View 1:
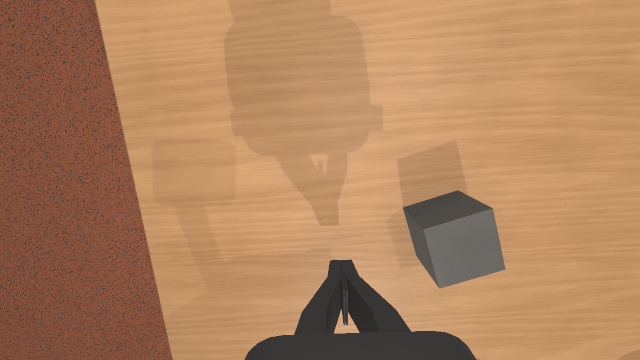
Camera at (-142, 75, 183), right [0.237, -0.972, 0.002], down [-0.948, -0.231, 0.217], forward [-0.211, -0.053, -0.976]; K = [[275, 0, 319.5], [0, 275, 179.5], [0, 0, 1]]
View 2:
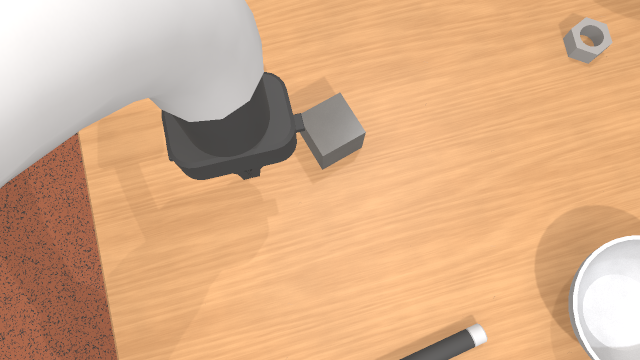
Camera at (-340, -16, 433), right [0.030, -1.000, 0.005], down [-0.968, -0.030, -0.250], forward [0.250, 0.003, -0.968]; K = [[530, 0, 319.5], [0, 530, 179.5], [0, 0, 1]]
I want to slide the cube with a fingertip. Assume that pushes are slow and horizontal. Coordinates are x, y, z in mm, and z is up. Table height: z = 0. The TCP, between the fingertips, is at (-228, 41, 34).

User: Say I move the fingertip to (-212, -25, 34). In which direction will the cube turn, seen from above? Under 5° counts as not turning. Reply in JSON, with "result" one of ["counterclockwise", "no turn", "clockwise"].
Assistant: {"result": "counterclockwise"}

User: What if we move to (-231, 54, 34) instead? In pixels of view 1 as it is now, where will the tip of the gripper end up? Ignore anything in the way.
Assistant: (319, 275)

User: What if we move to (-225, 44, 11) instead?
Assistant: (335, 251)
